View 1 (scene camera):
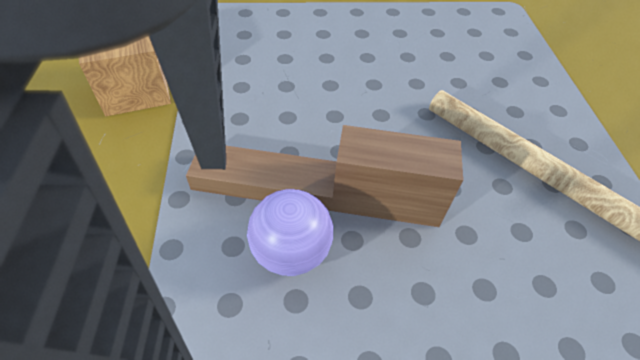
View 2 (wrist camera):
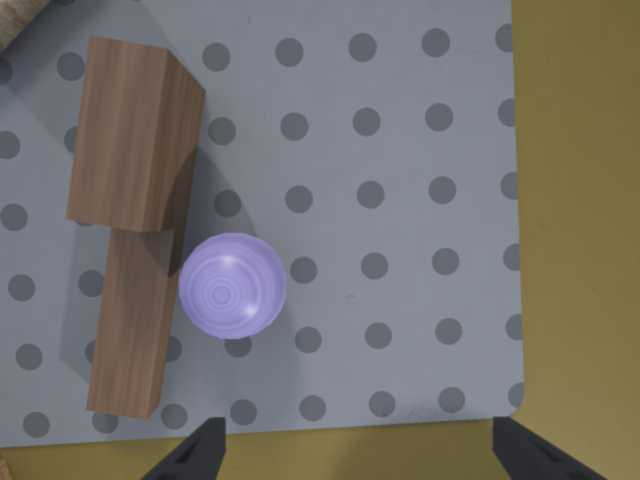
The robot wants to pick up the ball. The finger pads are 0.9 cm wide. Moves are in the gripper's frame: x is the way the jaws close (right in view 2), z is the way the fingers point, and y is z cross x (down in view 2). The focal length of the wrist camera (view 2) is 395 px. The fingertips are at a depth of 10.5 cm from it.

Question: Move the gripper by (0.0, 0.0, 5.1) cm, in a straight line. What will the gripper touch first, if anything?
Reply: Nothing

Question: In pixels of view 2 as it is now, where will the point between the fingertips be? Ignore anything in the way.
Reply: (346, 363)

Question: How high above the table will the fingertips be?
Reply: 3.9 cm
